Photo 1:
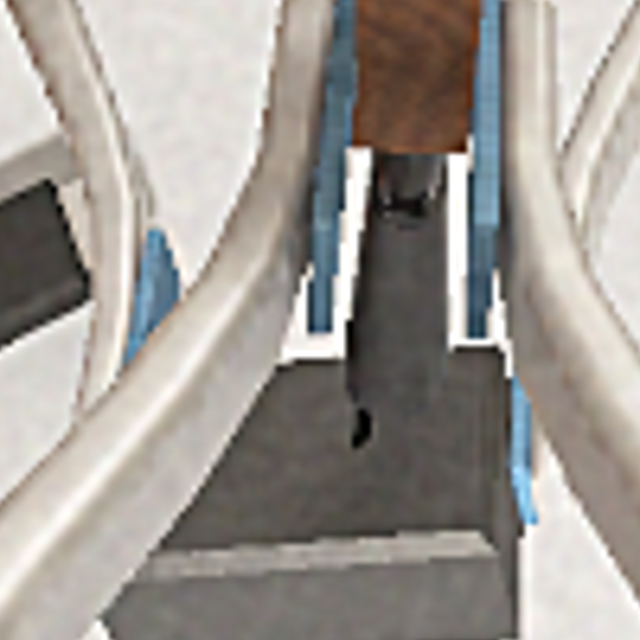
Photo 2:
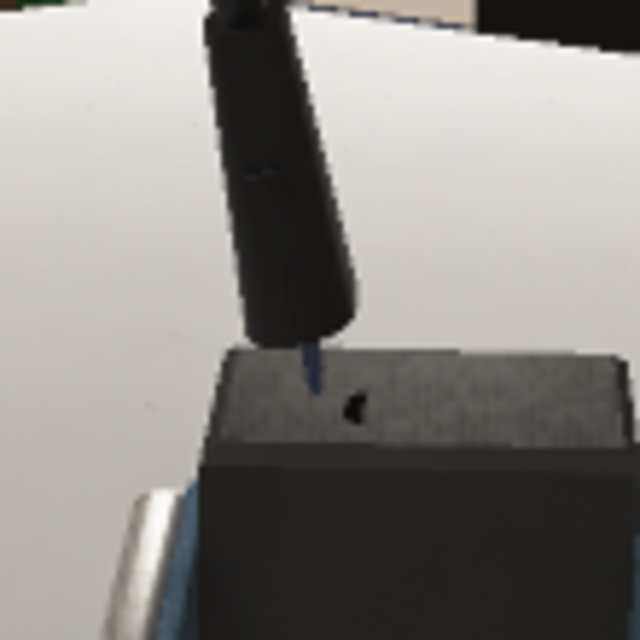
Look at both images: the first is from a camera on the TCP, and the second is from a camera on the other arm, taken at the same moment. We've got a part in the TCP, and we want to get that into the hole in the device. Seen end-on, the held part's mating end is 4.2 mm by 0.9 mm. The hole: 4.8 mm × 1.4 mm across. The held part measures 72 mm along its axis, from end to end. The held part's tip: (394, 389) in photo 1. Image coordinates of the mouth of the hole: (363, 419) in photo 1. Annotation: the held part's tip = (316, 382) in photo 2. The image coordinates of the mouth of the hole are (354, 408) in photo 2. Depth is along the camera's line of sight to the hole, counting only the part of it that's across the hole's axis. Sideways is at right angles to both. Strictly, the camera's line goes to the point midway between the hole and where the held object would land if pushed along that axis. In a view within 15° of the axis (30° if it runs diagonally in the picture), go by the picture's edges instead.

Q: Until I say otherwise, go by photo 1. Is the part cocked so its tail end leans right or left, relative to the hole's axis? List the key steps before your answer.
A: Tip at (394, 389)
30 mm back along its center line: (409, 159)
If it were straight, that would be at (324, 165)
The difference has a component of 82.5 px right
At about 15.0 px/mm, that's 82.5 / 15.0 = 5.5 mm
Its tail end leans asin(5.5 / 30) = 11° that way, so its tip points left
Answer: right
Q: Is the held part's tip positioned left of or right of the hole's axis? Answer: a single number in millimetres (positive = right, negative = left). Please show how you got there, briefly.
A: Tip at (394, 389), hole at (363, 419)
Gap along the axis ≈ 2.5 mm
Pushed straight in, it lands at (399, 405)
Its miss has a component of 38.2 px right
Scale that way ≈ 13.53 px/mm
Offset = 38.2 / 13.53 = 2.8 mm
Answer: 2.8
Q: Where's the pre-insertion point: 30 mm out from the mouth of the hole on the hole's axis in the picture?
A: (290, 199)
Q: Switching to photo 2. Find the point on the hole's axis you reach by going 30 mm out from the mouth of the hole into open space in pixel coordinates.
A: (367, 12)
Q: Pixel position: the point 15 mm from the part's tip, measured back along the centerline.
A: (279, 190)
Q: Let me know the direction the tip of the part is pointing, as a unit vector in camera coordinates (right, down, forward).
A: [0.12, 0.94, 0.31]
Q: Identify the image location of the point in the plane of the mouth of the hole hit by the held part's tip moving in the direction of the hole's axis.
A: (315, 413)
